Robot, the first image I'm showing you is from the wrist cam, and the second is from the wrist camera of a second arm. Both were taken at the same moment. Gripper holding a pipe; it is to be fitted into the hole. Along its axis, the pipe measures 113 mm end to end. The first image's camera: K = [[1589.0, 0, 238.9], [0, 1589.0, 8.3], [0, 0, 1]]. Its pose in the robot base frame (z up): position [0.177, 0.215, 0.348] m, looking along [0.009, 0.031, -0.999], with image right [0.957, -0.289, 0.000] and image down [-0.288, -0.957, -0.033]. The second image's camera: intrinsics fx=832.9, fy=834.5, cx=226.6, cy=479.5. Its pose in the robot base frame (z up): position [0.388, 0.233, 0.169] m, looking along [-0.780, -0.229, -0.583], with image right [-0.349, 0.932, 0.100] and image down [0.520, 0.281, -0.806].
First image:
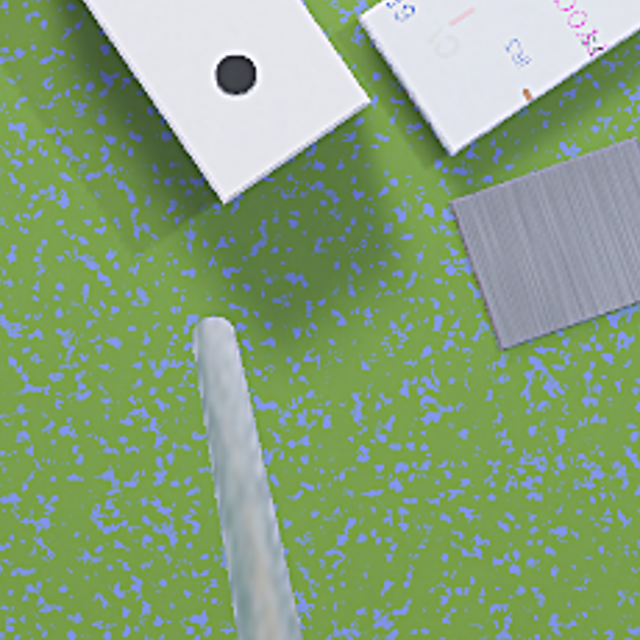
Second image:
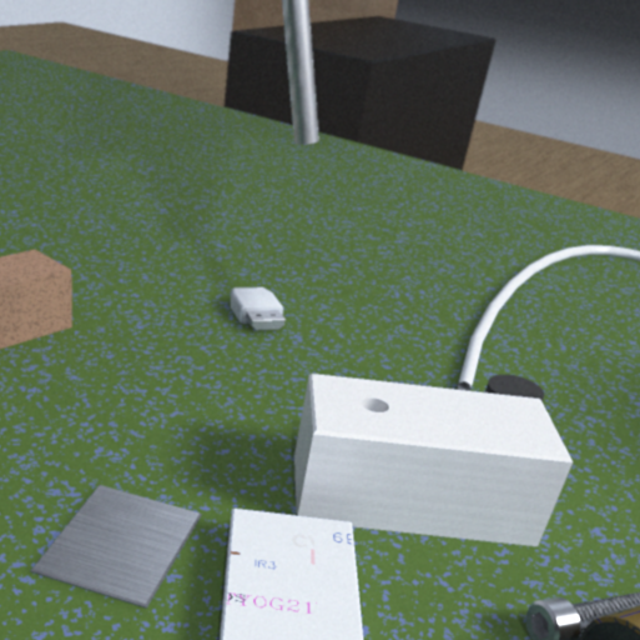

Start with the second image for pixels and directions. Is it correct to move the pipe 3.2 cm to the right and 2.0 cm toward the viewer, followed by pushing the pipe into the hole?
No. Tilt the pipe's tail end 14 deg to the right, pivoting on its tip. Then make that move, and guide it straight in.
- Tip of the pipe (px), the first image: x=213, y=337
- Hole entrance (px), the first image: x=236, y=75
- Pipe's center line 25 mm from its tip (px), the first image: x=227, y=412
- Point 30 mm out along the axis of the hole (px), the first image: x=235, y=77
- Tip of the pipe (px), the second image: x=306, y=141
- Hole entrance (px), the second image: x=375, y=405
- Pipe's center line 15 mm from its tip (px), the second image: x=301, y=80
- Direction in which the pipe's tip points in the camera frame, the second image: [0.14, 0.84, 0.53]
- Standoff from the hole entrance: 6.3 cm
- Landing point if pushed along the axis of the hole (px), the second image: x=274, y=355
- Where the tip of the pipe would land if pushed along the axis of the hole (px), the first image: x=219, y=277
